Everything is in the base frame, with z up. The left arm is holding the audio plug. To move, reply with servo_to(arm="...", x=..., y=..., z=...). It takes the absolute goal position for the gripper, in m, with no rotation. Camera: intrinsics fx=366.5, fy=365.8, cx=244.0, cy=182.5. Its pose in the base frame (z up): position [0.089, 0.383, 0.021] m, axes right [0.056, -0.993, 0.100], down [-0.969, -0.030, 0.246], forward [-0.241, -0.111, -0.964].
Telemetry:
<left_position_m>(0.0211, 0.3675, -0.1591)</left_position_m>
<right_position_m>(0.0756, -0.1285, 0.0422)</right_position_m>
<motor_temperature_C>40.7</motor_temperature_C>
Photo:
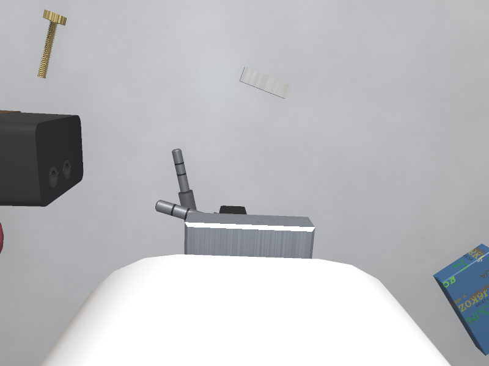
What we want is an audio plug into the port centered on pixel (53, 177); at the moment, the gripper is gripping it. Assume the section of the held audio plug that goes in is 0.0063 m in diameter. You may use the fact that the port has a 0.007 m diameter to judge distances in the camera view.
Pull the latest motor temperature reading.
40.7 C
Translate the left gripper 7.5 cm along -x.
servo_to(arm="left", x=-0.0539, y=0.3675, z=-0.1591)
